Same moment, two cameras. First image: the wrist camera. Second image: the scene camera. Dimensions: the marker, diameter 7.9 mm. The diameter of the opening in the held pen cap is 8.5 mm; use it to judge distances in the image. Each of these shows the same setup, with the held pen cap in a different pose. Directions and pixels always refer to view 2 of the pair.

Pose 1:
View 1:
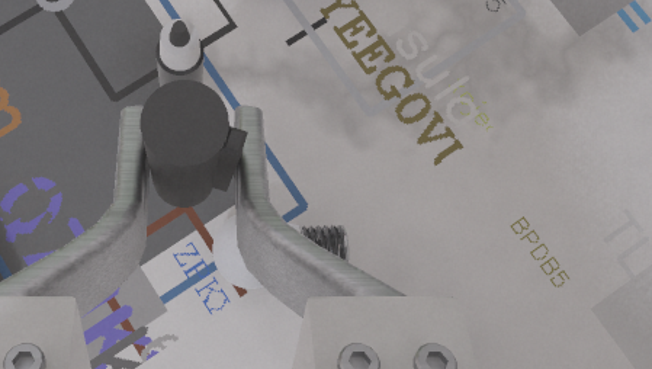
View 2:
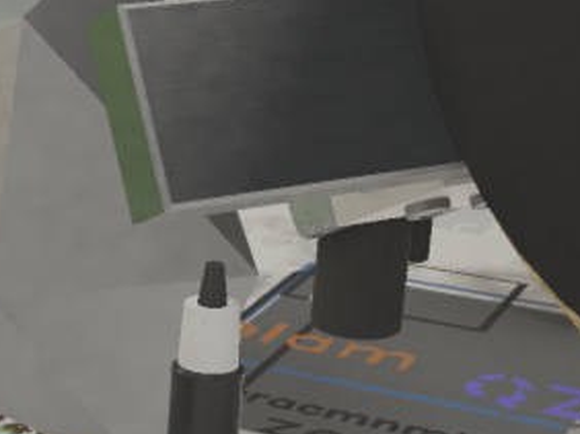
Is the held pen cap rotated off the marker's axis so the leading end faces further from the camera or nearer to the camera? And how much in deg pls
0°
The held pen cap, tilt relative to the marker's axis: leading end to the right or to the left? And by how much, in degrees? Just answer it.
0°

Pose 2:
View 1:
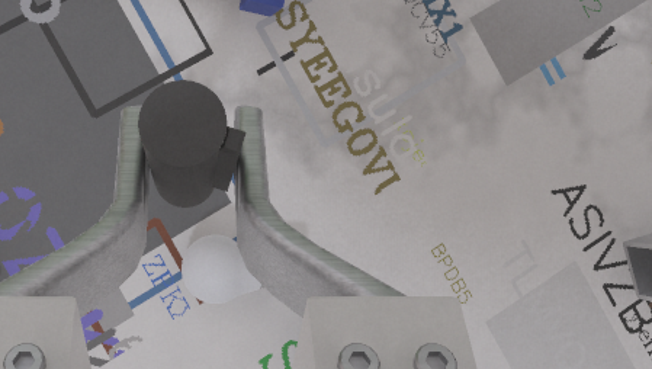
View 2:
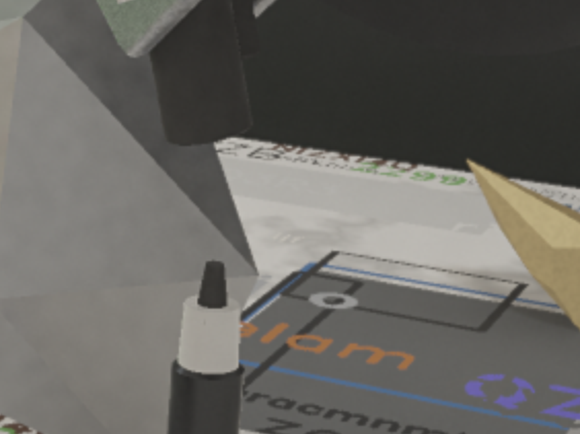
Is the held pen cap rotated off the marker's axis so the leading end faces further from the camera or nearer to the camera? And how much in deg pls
0°
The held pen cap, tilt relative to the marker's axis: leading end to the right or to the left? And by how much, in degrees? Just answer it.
right, 14°

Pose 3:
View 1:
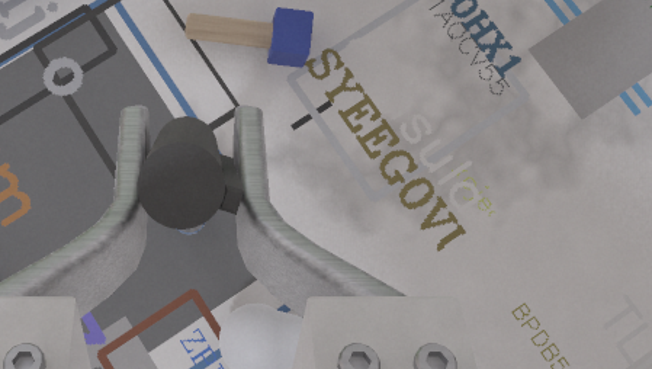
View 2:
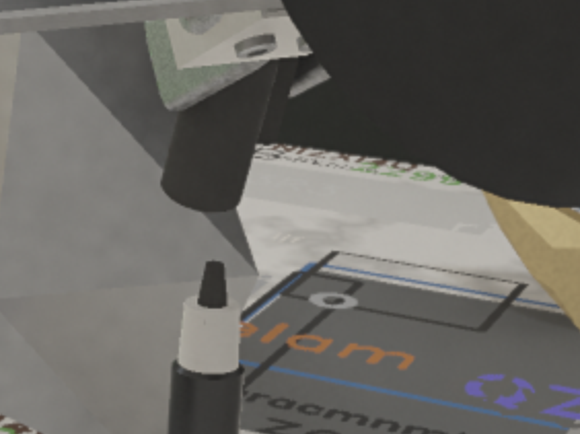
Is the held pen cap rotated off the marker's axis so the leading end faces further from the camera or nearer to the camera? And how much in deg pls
further, 14°
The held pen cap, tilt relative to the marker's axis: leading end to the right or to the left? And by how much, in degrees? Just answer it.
left, 9°
